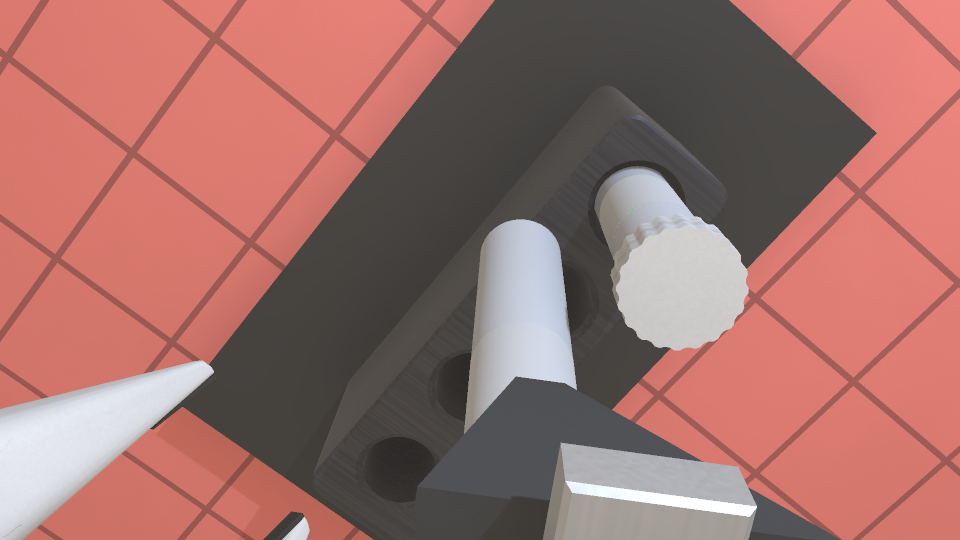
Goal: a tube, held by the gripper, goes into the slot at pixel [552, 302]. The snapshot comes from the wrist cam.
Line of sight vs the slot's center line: 20.4°
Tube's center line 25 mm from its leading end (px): (521, 298)
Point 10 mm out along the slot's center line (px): (553, 316)
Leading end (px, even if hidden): (520, 255)
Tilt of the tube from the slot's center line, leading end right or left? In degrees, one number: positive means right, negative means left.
1.2
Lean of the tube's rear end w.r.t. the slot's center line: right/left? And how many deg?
1.2° left
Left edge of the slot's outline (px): (512, 306)
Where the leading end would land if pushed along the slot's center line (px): (519, 245)
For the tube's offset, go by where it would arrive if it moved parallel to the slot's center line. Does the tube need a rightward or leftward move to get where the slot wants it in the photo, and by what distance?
Rightward, 6.9 mm
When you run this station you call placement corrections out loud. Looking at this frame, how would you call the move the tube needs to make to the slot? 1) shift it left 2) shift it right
2
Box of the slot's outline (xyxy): [512, 264, 592, 340]
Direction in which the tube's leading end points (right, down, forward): [0.03, -0.40, 0.92]
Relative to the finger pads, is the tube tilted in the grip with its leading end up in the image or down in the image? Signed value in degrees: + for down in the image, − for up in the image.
-5.9
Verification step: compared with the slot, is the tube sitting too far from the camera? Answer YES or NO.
NO
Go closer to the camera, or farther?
Farther.
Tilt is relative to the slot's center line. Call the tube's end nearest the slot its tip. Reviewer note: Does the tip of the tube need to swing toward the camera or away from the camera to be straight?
The tip needs to swing 5.8° away from the camera.
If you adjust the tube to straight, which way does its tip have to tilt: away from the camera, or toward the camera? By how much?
Away from the camera, 5.8 degrees
